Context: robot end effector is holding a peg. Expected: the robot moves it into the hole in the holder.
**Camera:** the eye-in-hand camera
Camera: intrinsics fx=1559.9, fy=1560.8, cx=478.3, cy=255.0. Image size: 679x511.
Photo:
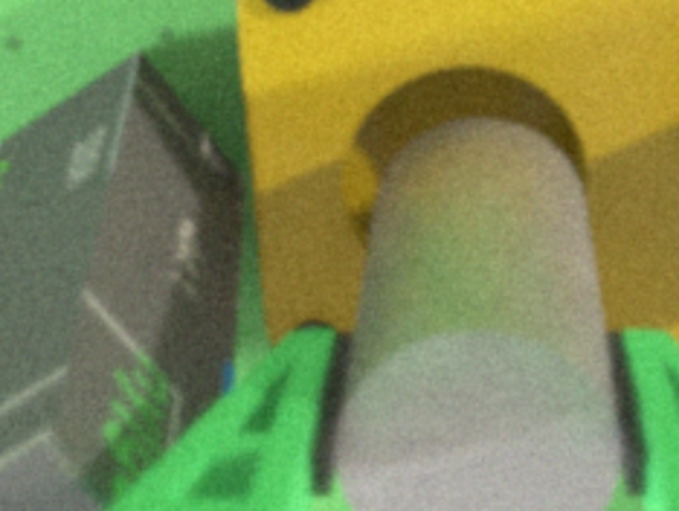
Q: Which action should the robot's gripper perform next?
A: Tilt the peg's back end 6 degrees right, pivoting on its tip. Move the peg 3.0 mm toward the camera. Then push it straight in.
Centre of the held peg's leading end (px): [480, 218]
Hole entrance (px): [465, 184]
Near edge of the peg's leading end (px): [455, 121]
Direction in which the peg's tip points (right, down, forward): [0.00, -0.42, 0.91]
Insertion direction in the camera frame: [-0.10, -0.41, 0.90]
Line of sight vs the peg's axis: 23 degrees
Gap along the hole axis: 3.4 mm
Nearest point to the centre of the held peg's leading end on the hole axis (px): [468, 195]
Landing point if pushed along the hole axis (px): [477, 206]
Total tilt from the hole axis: 6 degrees
